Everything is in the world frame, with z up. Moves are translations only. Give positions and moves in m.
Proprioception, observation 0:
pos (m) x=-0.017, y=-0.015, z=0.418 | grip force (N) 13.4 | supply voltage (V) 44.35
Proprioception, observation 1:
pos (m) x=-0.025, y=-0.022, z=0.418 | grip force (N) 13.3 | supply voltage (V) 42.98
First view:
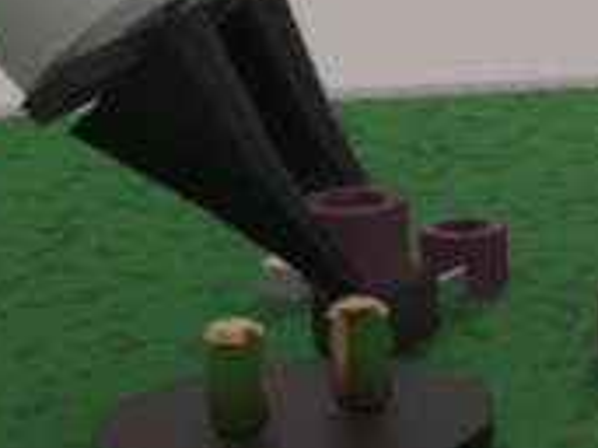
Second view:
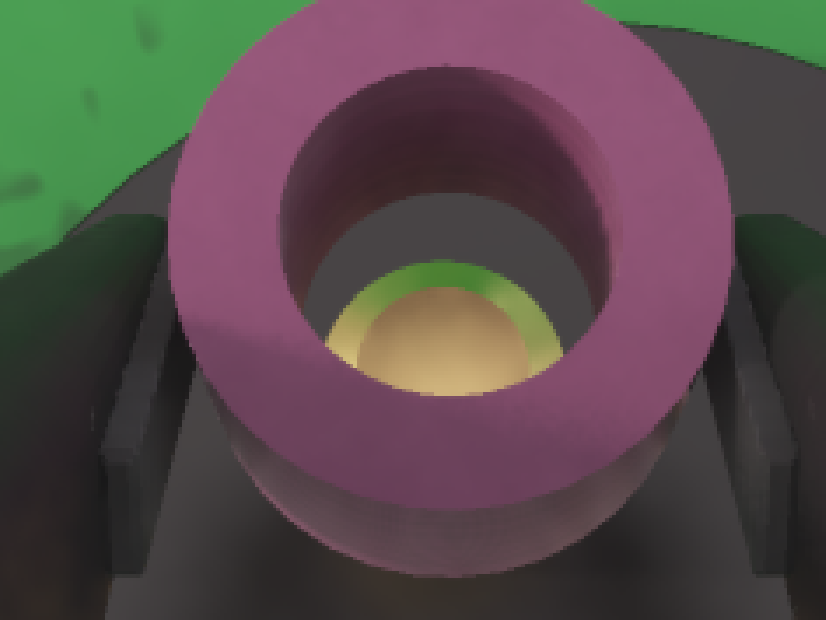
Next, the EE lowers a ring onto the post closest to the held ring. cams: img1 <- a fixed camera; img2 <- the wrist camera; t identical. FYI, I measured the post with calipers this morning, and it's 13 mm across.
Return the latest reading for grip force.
13.3 N

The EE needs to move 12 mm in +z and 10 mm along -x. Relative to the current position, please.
x=-0.010, y=0.000, z=0.012
